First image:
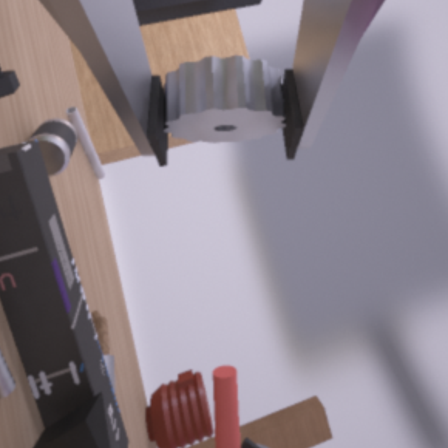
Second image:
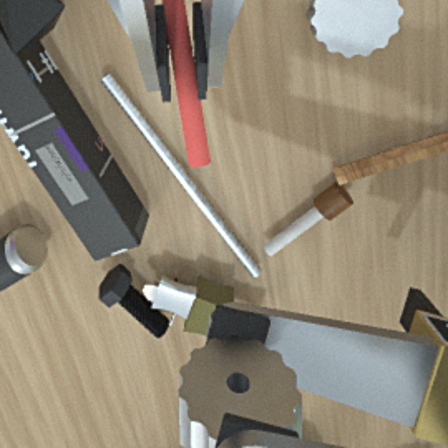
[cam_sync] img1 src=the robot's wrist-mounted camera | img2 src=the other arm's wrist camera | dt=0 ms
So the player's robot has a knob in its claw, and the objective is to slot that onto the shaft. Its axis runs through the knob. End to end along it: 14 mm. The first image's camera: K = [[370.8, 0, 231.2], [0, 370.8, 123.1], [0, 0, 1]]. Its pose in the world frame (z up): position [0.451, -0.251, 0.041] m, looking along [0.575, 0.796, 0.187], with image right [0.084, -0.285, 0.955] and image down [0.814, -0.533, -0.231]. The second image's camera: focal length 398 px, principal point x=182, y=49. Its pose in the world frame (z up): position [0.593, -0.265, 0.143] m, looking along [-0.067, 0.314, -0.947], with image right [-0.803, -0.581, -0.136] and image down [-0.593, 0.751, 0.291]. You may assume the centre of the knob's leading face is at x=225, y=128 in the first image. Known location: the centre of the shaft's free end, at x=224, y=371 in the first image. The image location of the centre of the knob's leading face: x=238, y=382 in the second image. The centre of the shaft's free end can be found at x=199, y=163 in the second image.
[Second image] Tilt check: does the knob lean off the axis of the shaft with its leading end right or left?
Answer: Right

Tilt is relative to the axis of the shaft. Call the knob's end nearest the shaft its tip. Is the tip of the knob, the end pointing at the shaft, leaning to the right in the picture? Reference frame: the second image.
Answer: Yes

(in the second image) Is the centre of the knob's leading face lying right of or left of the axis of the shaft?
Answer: Right

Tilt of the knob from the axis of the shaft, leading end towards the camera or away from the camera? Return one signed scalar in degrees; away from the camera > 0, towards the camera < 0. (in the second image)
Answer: 0

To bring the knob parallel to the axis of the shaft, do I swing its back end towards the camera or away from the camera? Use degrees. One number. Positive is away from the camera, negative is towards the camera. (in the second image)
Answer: 0

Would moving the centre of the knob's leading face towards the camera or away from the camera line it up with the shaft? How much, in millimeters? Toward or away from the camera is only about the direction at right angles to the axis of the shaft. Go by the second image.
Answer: Away, 3.3 mm

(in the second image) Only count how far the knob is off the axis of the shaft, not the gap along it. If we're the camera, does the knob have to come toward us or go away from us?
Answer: away from us

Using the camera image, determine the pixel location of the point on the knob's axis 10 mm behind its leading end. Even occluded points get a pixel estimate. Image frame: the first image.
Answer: x=223, y=96

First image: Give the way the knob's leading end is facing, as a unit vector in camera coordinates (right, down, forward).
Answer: [0.05, 0.96, -0.29]

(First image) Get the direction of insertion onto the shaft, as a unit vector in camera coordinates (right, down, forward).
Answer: [0.05, 0.99, -0.16]

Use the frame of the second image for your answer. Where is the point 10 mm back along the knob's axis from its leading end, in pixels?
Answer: x=238, y=414

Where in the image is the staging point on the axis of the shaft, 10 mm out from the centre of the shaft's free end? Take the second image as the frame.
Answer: x=205, y=196

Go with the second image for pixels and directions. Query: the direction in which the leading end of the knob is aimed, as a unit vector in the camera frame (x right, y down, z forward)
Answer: [-0.02, -1.00, -0.07]

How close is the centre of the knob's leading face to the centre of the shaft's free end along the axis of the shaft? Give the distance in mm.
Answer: 65.2 mm

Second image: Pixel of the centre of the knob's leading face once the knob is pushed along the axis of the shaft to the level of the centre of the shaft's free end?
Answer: x=203, y=166

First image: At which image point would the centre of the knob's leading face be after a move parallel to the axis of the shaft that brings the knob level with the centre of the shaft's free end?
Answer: x=237, y=372

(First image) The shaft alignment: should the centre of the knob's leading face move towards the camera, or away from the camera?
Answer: Away

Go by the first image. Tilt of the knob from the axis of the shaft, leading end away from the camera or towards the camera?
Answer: Towards

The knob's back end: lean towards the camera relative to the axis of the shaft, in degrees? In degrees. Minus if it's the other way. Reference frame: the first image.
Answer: -8
